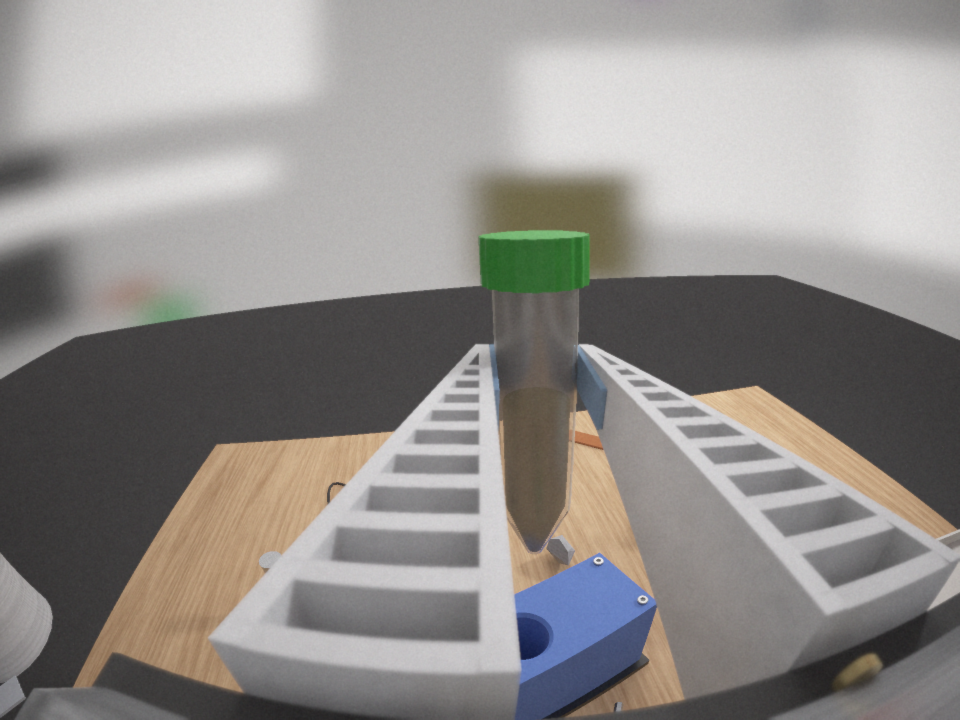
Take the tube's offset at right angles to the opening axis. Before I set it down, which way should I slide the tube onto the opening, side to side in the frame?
Left
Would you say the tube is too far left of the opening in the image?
No
